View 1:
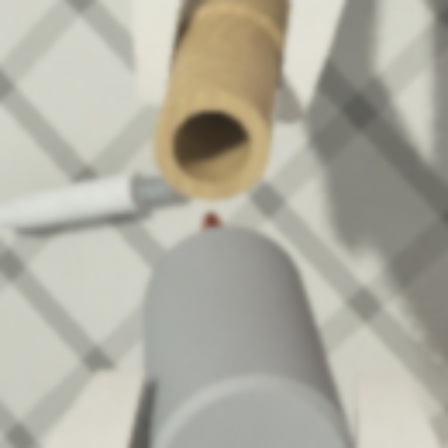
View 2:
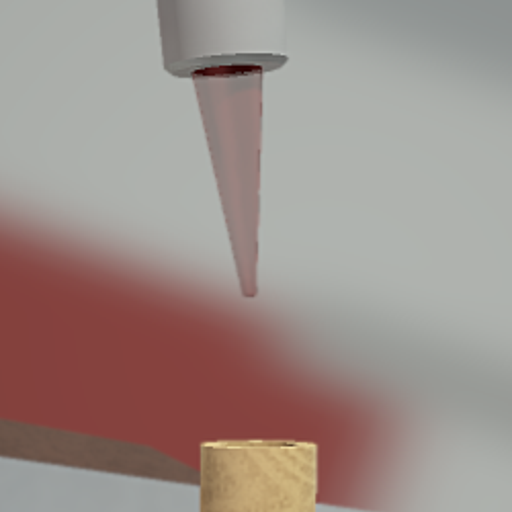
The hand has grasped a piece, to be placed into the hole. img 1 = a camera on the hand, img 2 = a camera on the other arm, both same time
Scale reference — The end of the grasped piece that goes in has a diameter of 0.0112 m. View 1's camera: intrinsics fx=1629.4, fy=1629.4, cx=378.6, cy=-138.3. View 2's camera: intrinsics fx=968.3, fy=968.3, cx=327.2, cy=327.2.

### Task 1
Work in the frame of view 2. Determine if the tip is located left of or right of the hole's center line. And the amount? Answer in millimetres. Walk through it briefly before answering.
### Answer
Tip at x=249, y=296, hole at x=258, y=444
Gap along the axis ≈ 23.7 mm
Pushed straight in, it lands at x=247, y=444
Its miss has a component of 11.1 px left
Scale that way ≈ 6.28 px/mm
Offset = 11.1 / 6.28 = 1.8 mm
=> left, 1.8 mm

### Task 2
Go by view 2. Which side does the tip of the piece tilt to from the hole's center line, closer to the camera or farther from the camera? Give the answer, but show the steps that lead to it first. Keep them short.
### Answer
If it were straight, the piece would be seen about 95° from end-on
It's seen about 84° from end-on
Its rear end leans 95 - 84 = 11° closer to the camera, so its tip points farther from the camera
=> farther

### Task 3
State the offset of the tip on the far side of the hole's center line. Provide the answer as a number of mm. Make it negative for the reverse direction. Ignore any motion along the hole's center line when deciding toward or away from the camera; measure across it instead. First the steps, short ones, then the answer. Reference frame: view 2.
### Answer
View 2: tip at x=249, y=296, hole at x=258, y=444
View 1: tip at x=210, y=219, hole at x=211, y=146
Let g be the gap along the axis, d the offset away from view 2's camera, and s the offset to the right in view 2
s ≈ -1.8 mm
In view 2 it looks 23.7 mm out along the axis: 1.0 g + 0.07 d = 23.7
In view 1 it looks 9.9 mm out along the axis: 0.41 g + 0.91 d + 0.09 s = 9.9
Solving: g = 23.7 mm, d = 0.4 mm
=> +0.4

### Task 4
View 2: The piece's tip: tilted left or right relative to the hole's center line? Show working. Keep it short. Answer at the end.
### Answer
Tip at x=249, y=296
30 mm back along its center line: x=230, y=106
If it were straight, that would be at x=252, y=112
The difference has a component of 20.8 px left
At about 6.29 px/mm, that's 20.8 / 6.29 = 3.3 mm
Its rear end leans asin(3.3 / 30) = 6° that way, so its tip points right
=> right
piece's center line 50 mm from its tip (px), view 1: x=231, y=346
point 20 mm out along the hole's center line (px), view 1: x=200, y=203
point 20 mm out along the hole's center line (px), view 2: x=260, y=319
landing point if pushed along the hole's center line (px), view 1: x=222, y=150
